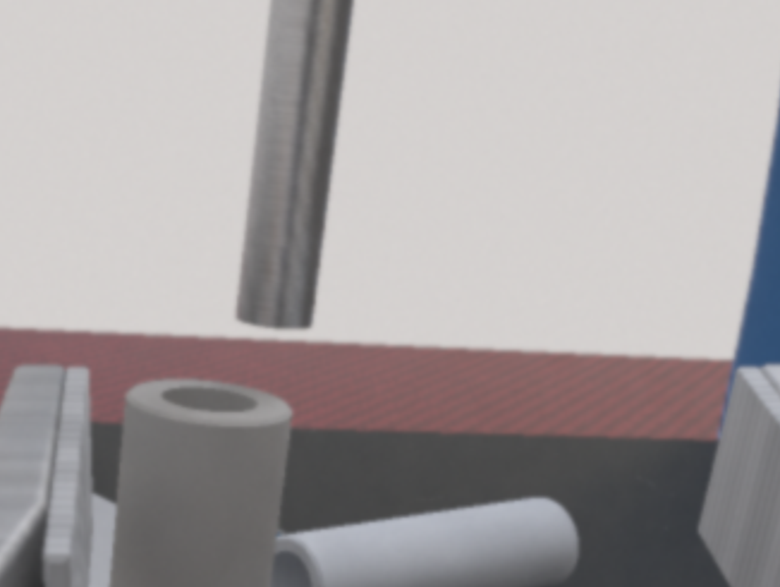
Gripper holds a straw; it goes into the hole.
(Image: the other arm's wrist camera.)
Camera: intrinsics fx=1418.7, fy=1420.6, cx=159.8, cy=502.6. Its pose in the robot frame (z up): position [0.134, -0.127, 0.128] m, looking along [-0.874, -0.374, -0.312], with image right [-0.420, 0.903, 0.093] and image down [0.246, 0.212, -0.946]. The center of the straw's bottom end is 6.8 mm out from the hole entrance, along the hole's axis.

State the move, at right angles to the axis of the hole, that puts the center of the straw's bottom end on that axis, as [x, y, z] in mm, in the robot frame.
[8.1, -2.6, 0.0]
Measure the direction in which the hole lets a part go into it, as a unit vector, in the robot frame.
[0.00, 0.00, -1.00]
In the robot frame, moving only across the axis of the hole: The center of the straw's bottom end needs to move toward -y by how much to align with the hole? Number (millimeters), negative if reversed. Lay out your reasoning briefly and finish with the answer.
Move to the right ≈ -5.3 mm, along [-0.35, 0.94, 0.00]
Move further from the camera ≈ -6.7 mm, along [-0.94, -0.35, 0.00]
y: -5.3 × 0.94 + -6.7 × -0.35 = -2.6 mm
So: 2.6
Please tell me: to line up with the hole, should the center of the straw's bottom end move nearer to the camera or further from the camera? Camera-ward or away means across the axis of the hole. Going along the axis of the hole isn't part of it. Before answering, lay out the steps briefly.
Tip at (273, 321), hole at (209, 399)
Gap along the axis ≈ 6.8 mm
Pushed straight in, it lands at (265, 389)
Its miss has a component of 16.3 px further from the camera
Scale that way ≈ 2.43 px/mm
Offset = 16.3 / 2.43 = 6.7 mm
So: nearer
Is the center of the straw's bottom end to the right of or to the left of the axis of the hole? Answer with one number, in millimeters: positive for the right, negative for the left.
5.3
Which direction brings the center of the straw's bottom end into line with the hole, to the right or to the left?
left
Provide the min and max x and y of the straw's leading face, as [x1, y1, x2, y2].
[235, 313, 312, 329]
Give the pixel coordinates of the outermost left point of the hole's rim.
(161, 394)
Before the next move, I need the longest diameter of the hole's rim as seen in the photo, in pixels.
97 px
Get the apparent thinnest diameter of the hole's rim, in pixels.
23 px
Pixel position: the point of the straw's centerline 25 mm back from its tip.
(305, 52)
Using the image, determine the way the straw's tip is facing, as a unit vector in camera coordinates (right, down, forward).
[-0.09, 0.95, 0.31]
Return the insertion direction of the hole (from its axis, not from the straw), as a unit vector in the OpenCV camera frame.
[-0.09, 0.95, 0.31]
